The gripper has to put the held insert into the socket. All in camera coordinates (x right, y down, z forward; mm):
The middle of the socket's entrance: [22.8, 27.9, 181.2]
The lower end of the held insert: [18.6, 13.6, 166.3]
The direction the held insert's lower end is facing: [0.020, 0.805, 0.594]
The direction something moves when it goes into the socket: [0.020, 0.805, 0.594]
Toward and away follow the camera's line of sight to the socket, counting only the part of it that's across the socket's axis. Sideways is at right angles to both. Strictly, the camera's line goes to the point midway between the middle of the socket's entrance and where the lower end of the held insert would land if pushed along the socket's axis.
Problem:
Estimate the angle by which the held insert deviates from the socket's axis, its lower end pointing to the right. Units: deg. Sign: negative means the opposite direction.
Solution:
0

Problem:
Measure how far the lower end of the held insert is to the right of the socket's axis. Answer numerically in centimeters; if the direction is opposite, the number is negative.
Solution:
-0.32

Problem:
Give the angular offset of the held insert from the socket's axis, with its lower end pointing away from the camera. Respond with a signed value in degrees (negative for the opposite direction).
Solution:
0

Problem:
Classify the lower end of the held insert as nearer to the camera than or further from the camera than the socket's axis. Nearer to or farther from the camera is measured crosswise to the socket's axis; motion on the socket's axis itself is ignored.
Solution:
nearer
